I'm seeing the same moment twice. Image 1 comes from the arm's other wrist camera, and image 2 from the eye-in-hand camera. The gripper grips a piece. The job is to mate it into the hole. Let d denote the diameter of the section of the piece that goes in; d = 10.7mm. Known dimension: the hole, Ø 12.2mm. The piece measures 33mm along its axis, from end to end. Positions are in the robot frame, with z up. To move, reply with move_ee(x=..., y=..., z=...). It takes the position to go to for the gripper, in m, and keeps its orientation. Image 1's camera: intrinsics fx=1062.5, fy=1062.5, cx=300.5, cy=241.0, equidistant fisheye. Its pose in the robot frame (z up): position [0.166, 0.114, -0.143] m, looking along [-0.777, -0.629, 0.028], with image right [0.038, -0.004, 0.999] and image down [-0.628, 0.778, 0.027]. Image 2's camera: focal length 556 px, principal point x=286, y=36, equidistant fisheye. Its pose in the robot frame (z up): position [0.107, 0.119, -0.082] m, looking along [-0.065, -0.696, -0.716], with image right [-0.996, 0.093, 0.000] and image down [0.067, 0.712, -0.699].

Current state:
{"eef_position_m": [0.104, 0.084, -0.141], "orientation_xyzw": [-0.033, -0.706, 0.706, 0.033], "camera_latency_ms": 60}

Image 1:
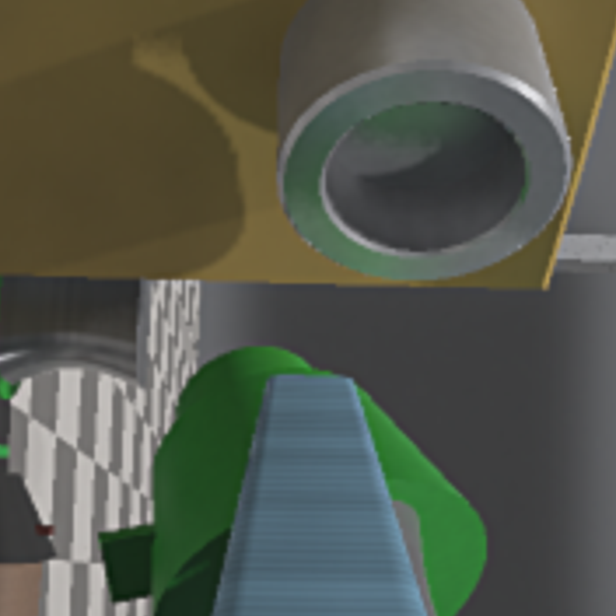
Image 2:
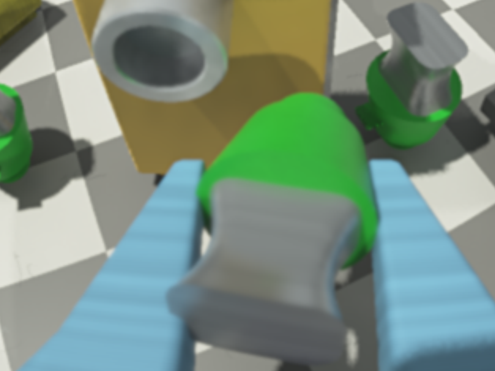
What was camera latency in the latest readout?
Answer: 60 ms
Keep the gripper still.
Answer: move_ee(x=0.104, y=0.084, z=-0.141)
